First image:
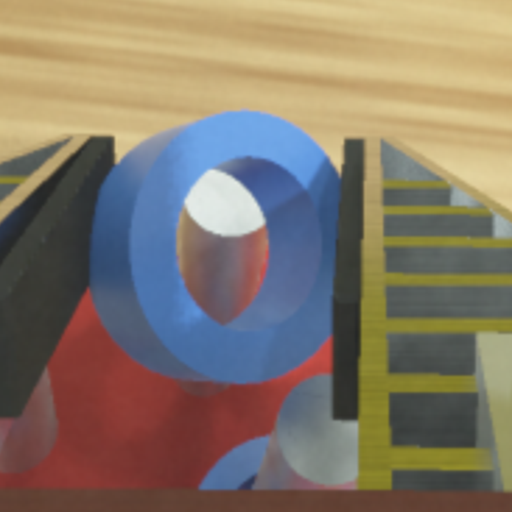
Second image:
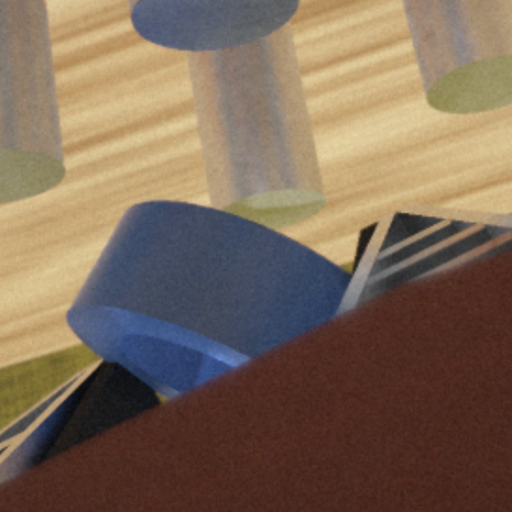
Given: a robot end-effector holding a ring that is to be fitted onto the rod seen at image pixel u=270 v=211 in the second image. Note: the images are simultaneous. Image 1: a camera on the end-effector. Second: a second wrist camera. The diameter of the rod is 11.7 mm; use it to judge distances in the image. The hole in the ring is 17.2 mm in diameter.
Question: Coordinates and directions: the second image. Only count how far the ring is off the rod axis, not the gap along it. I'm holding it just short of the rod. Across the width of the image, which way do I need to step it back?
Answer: To the right.
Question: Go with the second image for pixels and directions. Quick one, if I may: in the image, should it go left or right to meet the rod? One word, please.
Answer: right
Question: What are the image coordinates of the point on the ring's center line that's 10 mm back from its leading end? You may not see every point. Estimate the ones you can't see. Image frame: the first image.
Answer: [252, 242]
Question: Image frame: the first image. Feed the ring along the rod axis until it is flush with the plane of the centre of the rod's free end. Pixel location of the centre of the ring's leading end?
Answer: [196, 289]
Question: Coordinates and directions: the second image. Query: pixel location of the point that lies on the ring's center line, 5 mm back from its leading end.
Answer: [236, 329]
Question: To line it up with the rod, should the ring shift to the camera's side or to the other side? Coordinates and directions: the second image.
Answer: the other side
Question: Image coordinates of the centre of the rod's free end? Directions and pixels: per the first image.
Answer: [231, 192]
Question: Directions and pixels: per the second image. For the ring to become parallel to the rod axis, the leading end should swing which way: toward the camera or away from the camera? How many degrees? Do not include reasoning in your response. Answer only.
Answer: toward, 6°
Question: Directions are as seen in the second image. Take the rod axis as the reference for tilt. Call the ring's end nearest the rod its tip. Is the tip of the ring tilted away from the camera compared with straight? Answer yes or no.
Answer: yes
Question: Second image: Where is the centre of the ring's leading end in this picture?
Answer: [260, 280]
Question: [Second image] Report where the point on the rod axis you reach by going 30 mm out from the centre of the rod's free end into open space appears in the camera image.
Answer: [324, 508]
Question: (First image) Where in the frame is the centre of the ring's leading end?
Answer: [201, 248]
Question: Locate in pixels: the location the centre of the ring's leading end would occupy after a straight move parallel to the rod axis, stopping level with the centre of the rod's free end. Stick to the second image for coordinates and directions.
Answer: [241, 169]
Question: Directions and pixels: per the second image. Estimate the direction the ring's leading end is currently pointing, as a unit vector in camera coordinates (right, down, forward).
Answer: [0.35, -0.80, 0.48]
